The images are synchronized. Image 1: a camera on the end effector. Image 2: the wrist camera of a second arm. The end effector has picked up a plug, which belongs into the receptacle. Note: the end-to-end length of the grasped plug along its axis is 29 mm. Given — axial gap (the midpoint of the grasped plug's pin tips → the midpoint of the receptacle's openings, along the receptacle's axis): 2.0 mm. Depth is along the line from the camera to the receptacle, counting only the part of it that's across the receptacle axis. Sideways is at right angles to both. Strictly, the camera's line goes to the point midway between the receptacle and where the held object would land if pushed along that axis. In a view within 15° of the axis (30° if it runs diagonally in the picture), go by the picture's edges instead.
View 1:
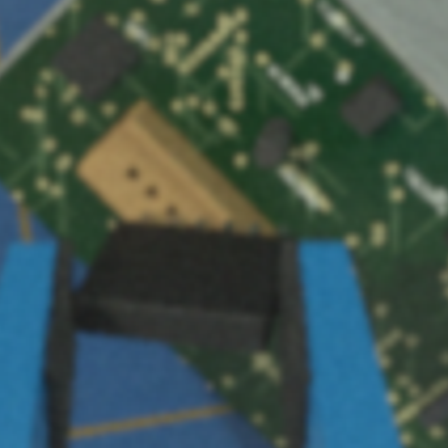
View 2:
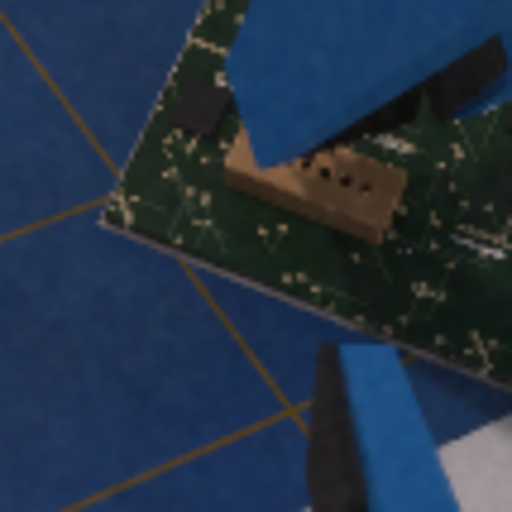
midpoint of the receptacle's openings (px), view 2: (316, 168)
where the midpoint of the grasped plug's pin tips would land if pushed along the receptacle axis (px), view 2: (340, 153)

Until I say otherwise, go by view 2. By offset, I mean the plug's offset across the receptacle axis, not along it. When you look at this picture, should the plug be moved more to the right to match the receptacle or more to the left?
left
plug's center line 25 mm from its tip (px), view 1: (174, 309)
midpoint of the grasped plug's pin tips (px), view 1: (214, 223)
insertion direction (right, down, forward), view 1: [0.19, -0.43, 0.88]

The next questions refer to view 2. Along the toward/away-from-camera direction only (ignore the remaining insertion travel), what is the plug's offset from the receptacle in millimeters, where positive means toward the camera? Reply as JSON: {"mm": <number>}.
{"mm": -3.4}

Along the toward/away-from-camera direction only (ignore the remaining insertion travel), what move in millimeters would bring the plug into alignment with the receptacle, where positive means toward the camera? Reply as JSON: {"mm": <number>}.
{"mm": 3.4}
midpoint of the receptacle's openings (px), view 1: (181, 222)
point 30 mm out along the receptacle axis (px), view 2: (330, 86)

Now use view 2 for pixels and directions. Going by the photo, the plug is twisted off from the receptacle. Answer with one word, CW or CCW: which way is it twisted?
CCW

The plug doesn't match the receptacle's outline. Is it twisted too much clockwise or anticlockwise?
anticlockwise

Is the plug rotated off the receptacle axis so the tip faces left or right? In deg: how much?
0 degrees
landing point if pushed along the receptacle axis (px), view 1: (217, 217)
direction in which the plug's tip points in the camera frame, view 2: [0.05, 0.29, 0.96]
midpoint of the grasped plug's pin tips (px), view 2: (341, 148)
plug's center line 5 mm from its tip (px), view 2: (344, 135)
